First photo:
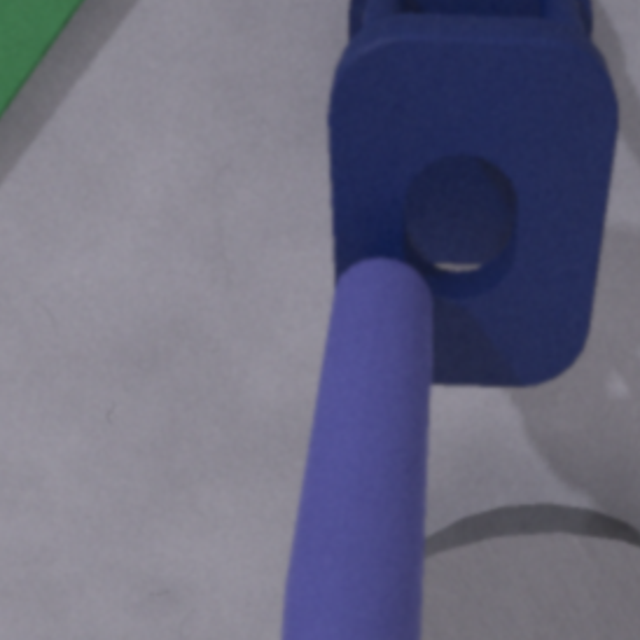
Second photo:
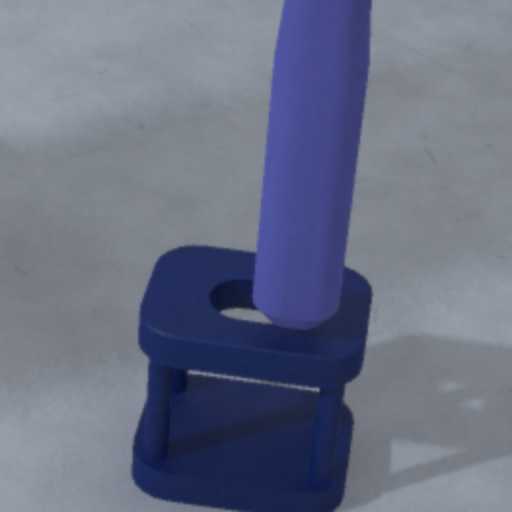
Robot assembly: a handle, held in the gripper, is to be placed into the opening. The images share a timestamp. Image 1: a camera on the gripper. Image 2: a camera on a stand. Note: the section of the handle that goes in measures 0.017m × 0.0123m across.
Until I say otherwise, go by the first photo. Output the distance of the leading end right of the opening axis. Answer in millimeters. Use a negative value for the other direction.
-9.1
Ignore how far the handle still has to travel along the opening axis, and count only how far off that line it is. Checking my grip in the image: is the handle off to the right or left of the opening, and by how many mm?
Left, 9.1 mm
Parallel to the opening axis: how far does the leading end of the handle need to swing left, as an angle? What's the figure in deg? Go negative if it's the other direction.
0
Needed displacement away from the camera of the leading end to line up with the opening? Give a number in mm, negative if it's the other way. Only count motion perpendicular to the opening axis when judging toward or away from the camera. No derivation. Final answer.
-8.8
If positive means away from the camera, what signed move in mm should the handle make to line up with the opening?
-8.8 mm
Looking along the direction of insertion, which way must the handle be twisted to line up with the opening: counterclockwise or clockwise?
clockwise
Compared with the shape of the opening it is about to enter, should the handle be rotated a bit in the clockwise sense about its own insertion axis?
Yes
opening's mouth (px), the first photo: (460, 230)
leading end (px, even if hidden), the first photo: (385, 305)
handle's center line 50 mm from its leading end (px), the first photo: (358, 573)
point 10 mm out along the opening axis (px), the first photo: (460, 270)
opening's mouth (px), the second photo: (255, 300)
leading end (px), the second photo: (294, 317)
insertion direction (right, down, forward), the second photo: [-0.11, 0.85, 0.51]
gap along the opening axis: 3.8 mm
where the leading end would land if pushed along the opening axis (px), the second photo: (292, 333)
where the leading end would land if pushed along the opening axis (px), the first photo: (386, 290)
